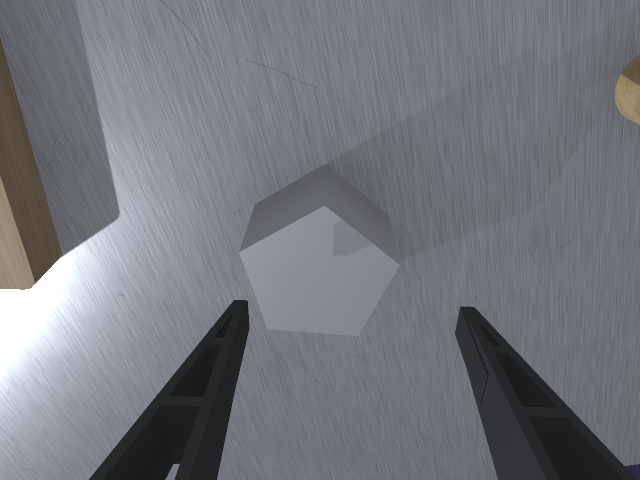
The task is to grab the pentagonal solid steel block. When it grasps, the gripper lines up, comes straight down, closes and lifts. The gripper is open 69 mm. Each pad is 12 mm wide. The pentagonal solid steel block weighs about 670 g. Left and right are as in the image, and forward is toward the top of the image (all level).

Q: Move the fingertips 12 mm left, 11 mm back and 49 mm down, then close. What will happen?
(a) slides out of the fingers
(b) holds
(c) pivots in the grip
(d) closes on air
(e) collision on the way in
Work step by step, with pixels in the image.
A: Open fingertips: (239, 263) and (399, 268)
Their height above the table: 9 mm
Way in: clear.
The fingers overlap it by 31 mm from their tips.
Width at the pads: 46 mm
Once gripped, the pads press on it about 20° from head-on.
Weight: about 670 g
Center of mass: (319, 252), 13 mm horizontally from the middle of where it's gripped
The pads can hold that.
Answer: b

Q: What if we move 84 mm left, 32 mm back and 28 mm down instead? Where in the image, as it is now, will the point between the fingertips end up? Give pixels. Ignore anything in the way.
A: (146, 334)
